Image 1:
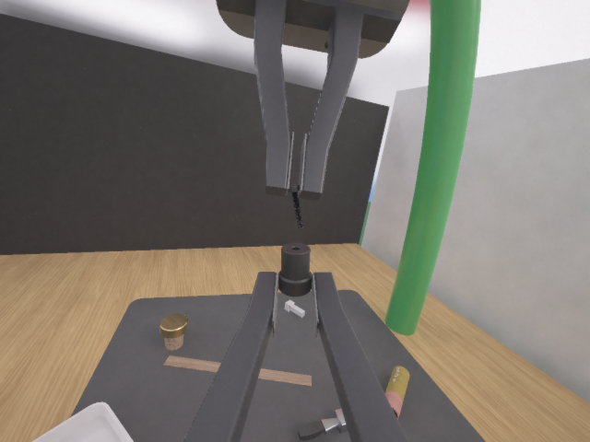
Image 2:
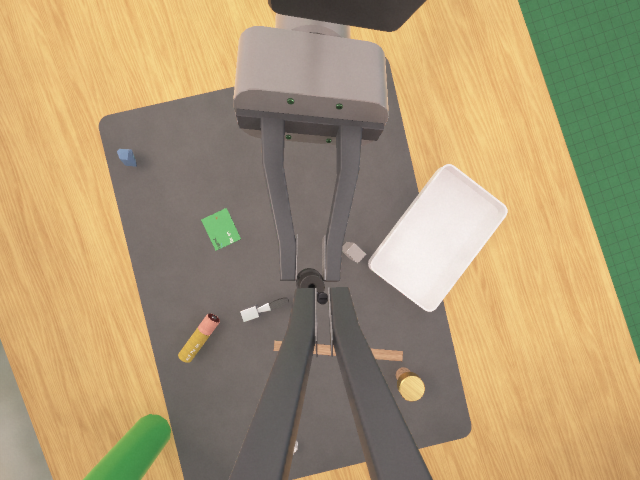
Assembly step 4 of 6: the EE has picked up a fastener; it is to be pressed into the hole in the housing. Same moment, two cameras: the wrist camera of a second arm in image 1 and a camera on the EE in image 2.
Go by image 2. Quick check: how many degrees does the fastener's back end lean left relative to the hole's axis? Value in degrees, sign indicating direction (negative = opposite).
-10
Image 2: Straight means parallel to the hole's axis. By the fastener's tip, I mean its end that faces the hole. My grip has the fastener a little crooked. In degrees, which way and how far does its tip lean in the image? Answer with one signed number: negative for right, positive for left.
10°
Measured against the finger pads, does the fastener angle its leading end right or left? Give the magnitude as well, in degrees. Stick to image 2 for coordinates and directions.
Left, 17°
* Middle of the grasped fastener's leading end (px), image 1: (300, 227)
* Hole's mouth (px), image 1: (295, 247)
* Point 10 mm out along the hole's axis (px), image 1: (296, 229)
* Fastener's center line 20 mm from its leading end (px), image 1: (294, 189)
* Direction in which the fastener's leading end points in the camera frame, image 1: [0.15, 0.94, 0.31]
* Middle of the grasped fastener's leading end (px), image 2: (311, 290)
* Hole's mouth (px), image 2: (312, 287)
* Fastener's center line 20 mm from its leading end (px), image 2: (321, 297)
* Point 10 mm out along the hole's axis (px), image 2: (314, 291)
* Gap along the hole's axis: 11.2 mm
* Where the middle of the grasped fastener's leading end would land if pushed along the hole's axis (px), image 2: (309, 286)
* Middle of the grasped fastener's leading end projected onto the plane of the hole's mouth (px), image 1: (299, 248)
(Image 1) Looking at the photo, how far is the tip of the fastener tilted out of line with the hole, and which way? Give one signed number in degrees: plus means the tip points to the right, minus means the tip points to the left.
10°
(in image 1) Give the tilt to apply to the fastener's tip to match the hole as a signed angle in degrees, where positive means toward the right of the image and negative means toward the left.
-10°
